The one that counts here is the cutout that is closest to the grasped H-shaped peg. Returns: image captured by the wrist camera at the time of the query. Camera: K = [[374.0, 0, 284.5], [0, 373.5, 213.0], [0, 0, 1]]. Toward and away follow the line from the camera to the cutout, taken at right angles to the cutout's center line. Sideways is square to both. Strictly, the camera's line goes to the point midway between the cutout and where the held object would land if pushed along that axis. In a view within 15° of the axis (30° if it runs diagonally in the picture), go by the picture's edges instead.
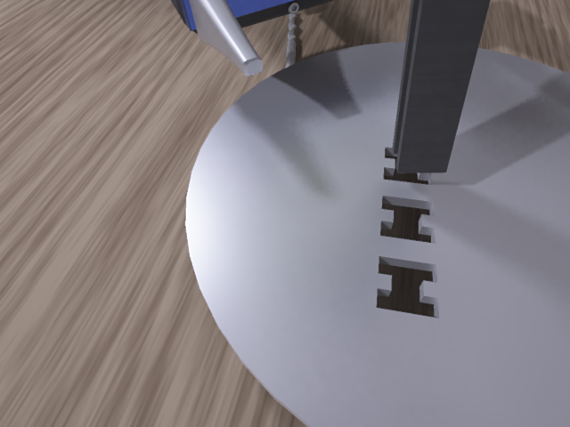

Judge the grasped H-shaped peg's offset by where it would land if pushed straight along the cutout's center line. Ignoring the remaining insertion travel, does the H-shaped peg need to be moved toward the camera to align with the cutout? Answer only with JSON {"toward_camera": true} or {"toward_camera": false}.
{"toward_camera": false}
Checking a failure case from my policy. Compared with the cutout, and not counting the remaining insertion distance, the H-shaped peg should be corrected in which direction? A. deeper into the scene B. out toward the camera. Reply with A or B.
A
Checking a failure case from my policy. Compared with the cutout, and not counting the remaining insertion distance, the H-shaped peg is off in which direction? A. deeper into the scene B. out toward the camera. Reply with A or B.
B
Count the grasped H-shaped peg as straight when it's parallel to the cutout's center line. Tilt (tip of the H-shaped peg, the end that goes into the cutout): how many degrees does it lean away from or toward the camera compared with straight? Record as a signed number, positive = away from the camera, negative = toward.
-8°
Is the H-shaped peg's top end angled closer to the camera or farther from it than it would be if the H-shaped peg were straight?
It's angled farther from the camera.
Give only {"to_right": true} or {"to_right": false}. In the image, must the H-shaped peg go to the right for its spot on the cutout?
{"to_right": false}
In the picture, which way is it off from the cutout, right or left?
right
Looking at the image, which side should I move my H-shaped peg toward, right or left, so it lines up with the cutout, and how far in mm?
Left, 2.6 mm
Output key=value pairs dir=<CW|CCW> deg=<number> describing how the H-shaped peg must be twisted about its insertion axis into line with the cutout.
dir=CW deg=6
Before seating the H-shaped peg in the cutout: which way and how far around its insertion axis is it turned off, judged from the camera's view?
counterclockwise 6°
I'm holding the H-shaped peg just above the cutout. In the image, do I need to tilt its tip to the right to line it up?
No
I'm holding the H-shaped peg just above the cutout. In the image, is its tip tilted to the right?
Yes
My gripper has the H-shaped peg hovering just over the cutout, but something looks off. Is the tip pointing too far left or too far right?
Too far right.
